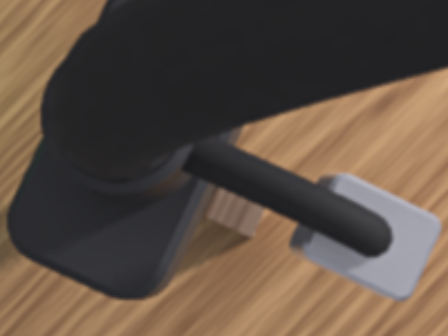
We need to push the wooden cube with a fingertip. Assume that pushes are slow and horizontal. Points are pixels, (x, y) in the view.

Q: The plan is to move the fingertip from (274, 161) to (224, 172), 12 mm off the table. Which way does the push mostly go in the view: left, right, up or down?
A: left

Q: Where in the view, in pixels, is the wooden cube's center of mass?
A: (239, 204)

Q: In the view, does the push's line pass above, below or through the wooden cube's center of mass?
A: Above it

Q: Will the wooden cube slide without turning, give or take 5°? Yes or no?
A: No
